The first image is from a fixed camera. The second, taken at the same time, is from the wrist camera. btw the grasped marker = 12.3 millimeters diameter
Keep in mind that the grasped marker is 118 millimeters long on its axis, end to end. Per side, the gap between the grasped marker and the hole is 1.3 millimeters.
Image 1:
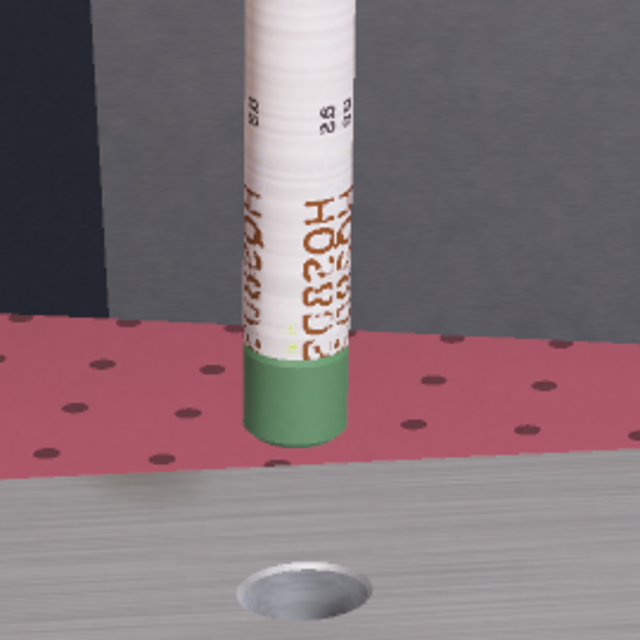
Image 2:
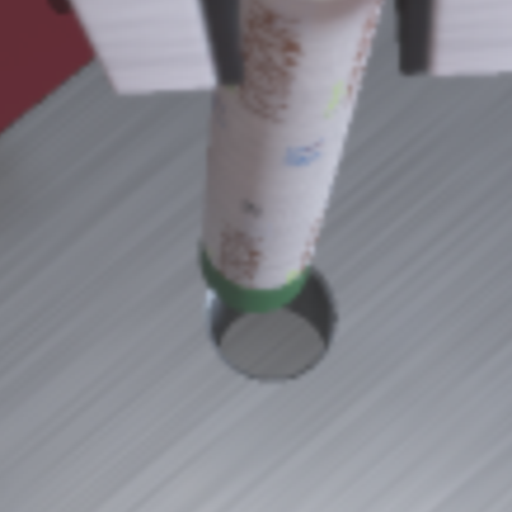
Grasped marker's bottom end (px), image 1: (294, 429)
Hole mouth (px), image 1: (304, 591)
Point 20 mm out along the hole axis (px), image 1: (298, 437)
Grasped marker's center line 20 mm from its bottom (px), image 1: (296, 273)
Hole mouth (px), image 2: (270, 315)
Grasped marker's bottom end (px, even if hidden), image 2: (253, 261)
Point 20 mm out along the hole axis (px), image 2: (269, 274)
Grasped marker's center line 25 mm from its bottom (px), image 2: (265, 197)
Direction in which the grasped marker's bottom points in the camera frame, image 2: [-0.17, 0.04, 0.99]
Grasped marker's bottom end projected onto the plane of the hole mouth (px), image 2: (256, 303)
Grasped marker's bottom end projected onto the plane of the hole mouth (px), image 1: (300, 583)

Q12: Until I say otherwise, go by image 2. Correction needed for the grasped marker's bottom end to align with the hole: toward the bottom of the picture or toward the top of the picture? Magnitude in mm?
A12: 1.5 mm down

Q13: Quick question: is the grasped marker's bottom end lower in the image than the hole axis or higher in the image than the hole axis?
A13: Higher

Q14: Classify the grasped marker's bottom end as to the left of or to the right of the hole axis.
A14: Left

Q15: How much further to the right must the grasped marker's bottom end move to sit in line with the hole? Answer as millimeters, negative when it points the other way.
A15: 1.8

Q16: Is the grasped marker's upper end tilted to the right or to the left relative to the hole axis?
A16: Right

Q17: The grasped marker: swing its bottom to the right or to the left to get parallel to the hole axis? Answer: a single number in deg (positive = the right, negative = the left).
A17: 3
